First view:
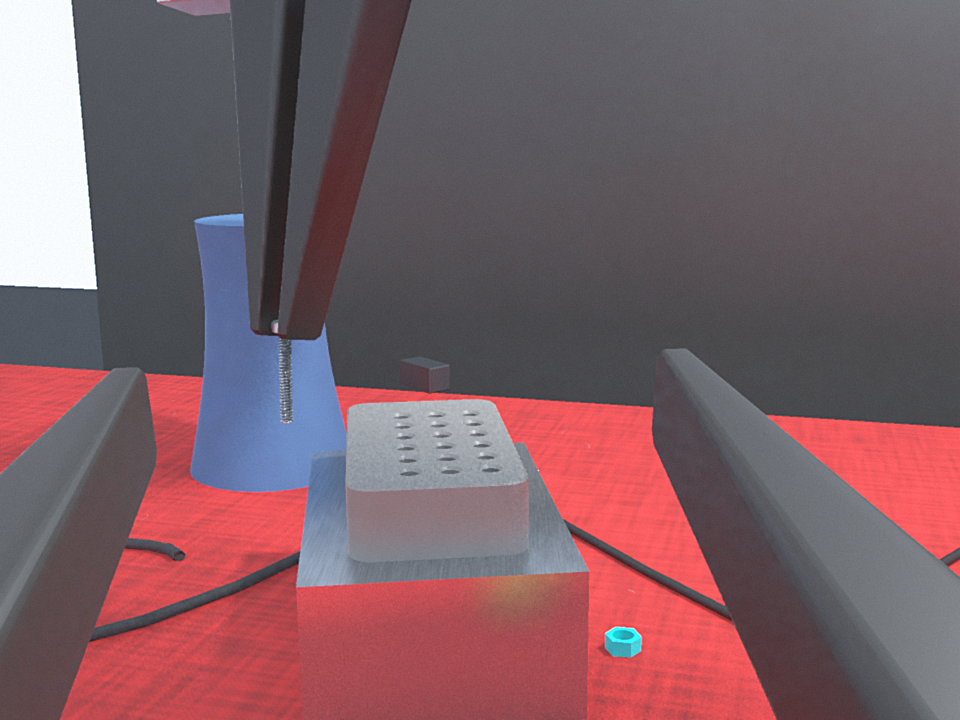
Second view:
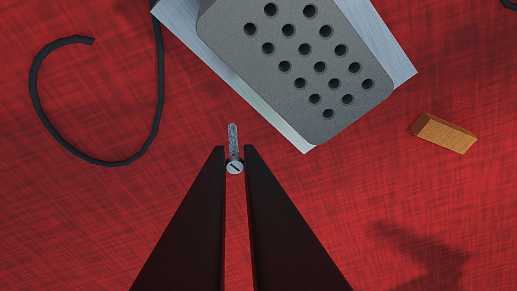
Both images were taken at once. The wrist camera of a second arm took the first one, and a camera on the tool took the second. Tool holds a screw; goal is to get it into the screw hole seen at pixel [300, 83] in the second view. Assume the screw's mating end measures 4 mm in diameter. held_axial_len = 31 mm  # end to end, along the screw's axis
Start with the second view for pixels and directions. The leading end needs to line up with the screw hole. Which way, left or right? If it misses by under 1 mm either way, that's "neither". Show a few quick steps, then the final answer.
Leading end at [232, 126], screw hole at [300, 83]
Gap along the axis ≈ 6.9 mm
Pushed straight in, it lands at [232, 118]
Its miss has a component of 73.3 px left
Scale that way ≈ 2.12 px/mm
Offset = 73.3 / 2.12 = 34.6 mm
Answer: right
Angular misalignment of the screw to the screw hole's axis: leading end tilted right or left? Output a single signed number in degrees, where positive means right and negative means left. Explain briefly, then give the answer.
Leading end at [232, 126]
30 mm back along its center line: [234, 166]
If it were straight, that would be at [233, 167]
The difference has a component of 1.6 px right
At about 2.49 px/mm, that's 1.6 / 2.49 = 0.6 mm
Its rear end leans asin(0.6 / 30) = 1° that way, so its leading end points left
Answer: -1
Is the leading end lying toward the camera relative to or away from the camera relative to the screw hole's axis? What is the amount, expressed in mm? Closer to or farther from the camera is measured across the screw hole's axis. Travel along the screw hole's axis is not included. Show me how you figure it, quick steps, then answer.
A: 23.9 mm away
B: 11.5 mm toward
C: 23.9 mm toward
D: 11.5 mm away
The second view: leading end at [232, 126], screw hole at [300, 83]
The first view: leading end at [286, 421], screw hole at [405, 447]
Let g be the gap along the axis, d the offset away from the second view's camera, and s the offset to the right in the second view
s ≈ -34.6 mm
In the second view it looks 6.6 mm out along the axis: 0.47 g + 0.86 d + 0.19 s = 6.6
In the first view it looks 8.8 mm out along the axis: 0.95 g - 0.26 d - 0.15 s = 8.8
Solving: g = 7.0 mm, d = 11.5 mm
Answer: D
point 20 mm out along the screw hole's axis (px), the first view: [404, 382]
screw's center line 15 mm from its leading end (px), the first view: [285, 373]
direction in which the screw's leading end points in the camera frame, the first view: [-0.02, 0.97, 0.22]
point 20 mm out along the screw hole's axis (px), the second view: [308, 105]
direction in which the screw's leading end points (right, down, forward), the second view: [-0.09, -0.57, 0.82]
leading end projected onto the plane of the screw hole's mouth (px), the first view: [287, 443]
